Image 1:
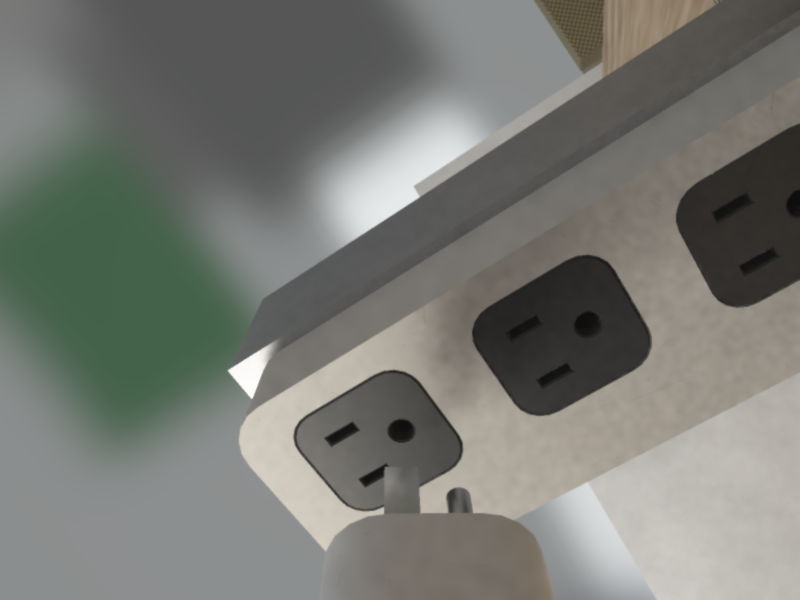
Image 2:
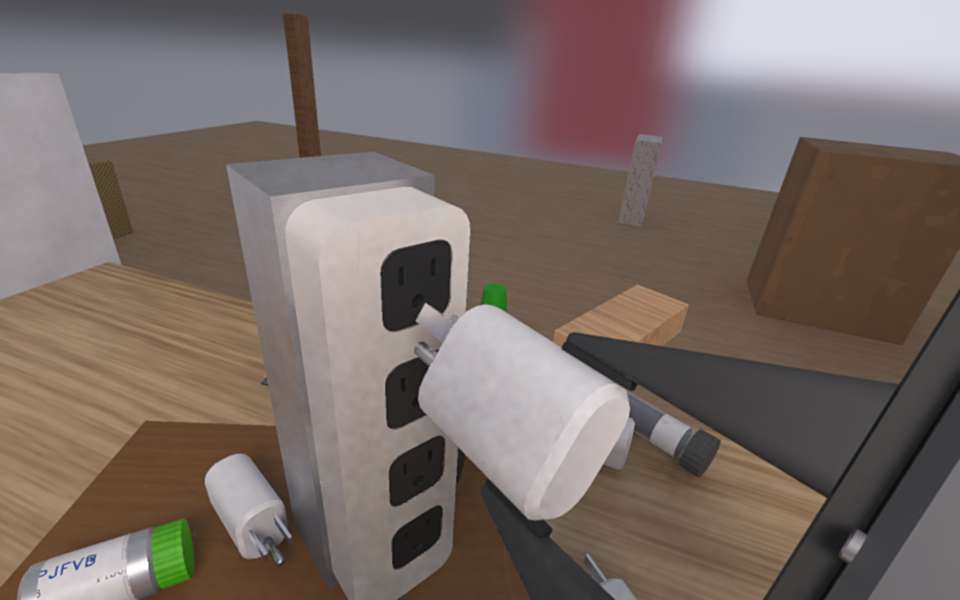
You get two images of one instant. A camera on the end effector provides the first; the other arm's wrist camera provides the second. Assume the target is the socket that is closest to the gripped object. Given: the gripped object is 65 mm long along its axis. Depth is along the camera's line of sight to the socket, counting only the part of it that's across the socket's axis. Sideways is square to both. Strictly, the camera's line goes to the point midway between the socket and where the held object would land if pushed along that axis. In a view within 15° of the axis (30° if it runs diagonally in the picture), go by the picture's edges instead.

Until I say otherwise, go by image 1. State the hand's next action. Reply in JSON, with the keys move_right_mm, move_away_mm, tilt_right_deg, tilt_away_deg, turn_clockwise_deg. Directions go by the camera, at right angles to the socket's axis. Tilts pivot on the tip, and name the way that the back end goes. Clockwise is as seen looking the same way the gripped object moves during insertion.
{"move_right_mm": -10.0, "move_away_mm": -1.4, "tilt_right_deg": -1, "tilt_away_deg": -1, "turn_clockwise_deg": -34}

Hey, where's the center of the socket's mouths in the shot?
[378, 443]

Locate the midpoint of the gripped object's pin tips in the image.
[427, 495]

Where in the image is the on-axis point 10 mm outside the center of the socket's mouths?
[377, 472]

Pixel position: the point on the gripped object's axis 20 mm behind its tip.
[433, 573]

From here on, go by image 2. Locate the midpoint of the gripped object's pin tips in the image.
[428, 331]

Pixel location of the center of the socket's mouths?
[418, 286]

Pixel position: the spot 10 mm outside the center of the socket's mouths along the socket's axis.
[435, 298]

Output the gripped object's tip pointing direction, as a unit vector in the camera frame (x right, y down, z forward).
[-0.62, -0.41, 0.67]

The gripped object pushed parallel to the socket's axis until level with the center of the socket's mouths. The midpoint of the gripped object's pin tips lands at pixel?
[401, 311]

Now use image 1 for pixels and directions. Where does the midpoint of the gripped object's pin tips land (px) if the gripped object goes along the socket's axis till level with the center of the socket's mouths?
[425, 449]

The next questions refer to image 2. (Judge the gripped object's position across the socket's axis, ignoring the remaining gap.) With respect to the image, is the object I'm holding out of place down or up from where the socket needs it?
down

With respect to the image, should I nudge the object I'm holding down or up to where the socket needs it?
up
